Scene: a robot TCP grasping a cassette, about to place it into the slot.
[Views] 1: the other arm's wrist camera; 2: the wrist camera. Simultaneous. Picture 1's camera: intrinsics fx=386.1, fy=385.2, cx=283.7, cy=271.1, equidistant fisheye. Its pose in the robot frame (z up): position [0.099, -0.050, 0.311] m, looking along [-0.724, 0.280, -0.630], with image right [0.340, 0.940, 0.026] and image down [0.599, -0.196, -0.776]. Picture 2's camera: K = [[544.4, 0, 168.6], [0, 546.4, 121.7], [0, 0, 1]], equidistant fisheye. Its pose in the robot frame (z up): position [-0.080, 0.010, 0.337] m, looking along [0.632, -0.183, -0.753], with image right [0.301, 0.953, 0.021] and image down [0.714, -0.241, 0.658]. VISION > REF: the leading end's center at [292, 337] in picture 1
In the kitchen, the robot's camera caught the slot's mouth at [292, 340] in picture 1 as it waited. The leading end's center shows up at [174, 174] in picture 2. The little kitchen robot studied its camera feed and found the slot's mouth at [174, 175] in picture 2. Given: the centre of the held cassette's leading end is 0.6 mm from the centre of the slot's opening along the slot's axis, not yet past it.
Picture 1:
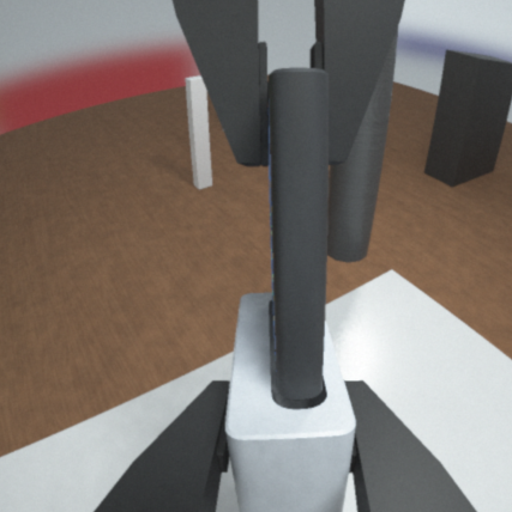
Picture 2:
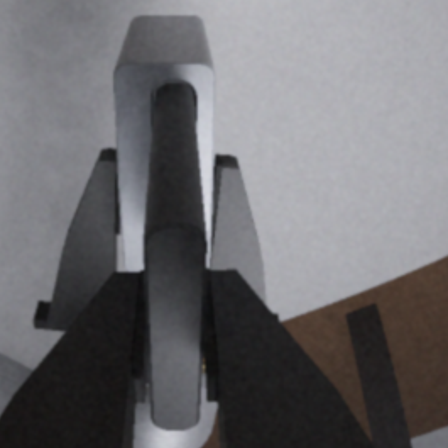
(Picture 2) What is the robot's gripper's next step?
It's lined up and straight, so slide it straight in.
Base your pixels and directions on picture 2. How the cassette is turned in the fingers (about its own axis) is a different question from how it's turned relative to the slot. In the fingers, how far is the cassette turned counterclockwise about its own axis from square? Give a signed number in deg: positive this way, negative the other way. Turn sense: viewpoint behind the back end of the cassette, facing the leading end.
-1
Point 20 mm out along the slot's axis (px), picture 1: [291, 275]
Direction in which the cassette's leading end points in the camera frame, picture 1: [0.02, 0.93, 0.36]
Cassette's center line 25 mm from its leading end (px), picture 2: [174, 222]
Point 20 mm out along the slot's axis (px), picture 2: [174, 212]
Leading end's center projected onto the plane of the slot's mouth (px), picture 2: [174, 173]
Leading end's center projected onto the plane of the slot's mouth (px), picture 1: [292, 339]
